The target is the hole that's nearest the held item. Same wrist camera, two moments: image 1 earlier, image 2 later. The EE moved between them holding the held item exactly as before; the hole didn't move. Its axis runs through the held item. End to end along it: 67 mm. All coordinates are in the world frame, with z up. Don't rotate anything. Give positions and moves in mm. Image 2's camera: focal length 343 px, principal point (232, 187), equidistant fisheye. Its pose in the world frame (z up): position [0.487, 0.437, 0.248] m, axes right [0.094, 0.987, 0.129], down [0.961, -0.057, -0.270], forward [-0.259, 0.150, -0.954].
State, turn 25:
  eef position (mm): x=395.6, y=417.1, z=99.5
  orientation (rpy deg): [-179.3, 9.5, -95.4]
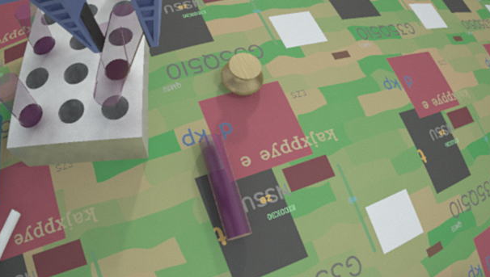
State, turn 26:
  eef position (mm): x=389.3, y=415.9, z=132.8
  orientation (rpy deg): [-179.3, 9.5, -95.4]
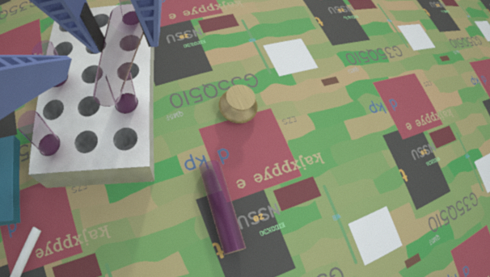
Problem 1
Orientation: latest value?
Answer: [-179.3, 9.5, -95.4]
